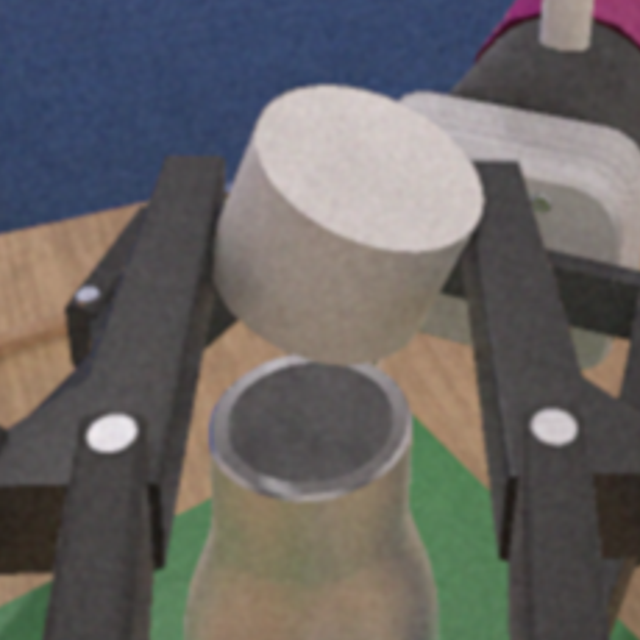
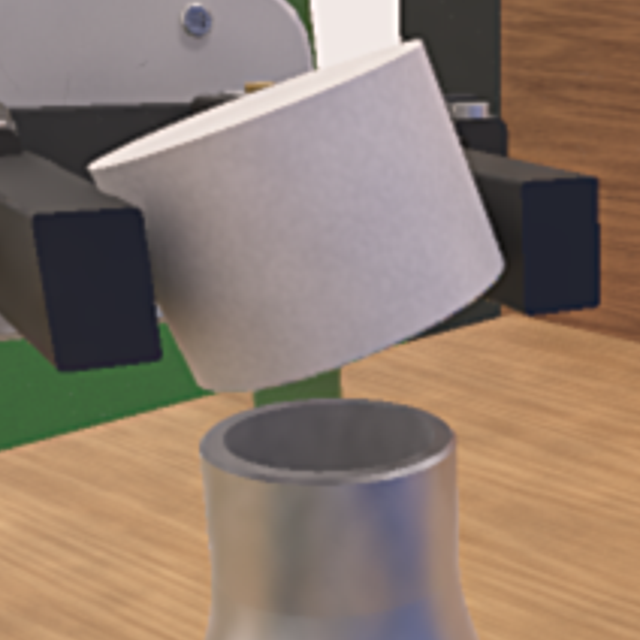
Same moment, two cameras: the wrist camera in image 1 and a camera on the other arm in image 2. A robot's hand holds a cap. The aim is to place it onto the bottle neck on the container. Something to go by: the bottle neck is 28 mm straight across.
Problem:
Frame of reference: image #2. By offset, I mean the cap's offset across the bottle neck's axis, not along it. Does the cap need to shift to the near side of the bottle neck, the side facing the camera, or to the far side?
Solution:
far

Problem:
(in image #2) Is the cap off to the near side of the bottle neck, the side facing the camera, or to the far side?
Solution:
near

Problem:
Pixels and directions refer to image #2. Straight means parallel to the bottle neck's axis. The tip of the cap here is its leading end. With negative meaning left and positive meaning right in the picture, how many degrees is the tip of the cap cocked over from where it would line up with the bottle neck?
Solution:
21°
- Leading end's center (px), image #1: [320, 275]
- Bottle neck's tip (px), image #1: [311, 418]
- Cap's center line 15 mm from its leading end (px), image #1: [355, 198]
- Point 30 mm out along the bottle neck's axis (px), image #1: [309, 236]
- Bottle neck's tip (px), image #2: [330, 434]
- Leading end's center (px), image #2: [352, 319]
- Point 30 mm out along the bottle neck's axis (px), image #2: [315, 153]
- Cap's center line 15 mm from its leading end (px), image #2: [287, 172]
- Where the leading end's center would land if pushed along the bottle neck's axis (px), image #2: [358, 468]
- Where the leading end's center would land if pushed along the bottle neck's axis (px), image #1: [320, 362]

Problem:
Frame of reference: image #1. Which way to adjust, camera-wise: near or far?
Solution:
Near.
